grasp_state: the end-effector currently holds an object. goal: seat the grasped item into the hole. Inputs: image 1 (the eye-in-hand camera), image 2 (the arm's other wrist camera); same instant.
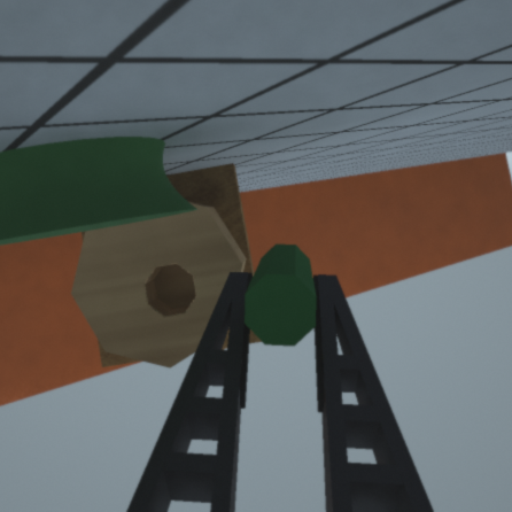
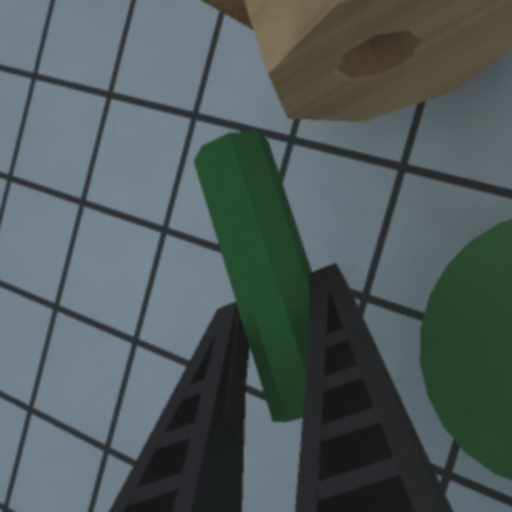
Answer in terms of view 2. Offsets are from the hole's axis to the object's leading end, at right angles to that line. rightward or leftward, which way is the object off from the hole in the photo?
leftward
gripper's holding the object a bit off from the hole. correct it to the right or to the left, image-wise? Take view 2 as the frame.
to the right
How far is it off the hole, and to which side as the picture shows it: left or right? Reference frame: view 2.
33.1 mm to the left
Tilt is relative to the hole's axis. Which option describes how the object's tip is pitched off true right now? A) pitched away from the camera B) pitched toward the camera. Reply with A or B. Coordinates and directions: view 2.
A
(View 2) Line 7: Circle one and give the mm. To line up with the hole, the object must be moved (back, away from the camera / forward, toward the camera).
Forward, toward the camera, 15.5 mm
